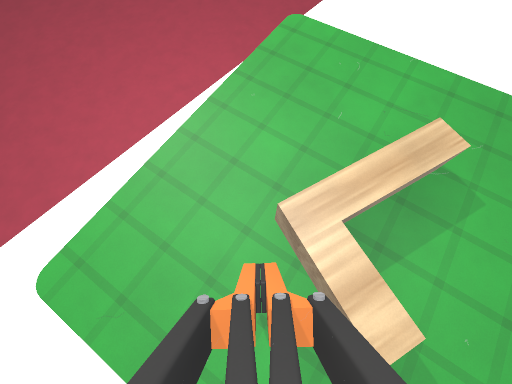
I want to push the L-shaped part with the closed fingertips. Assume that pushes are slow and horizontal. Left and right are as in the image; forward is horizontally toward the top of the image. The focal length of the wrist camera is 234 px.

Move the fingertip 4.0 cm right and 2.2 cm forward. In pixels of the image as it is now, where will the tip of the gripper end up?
(323, 237)

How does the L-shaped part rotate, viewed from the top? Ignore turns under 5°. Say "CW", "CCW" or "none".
none
